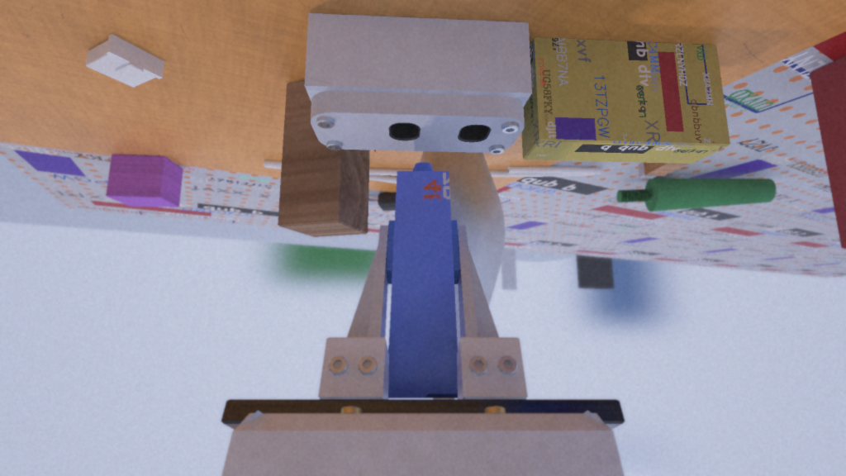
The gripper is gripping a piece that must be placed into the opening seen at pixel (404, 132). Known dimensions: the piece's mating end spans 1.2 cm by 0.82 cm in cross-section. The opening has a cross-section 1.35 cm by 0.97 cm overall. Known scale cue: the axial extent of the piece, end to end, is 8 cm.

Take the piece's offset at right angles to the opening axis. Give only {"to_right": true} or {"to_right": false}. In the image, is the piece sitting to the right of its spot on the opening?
{"to_right": true}
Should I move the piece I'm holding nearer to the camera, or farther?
I should move it nearer.
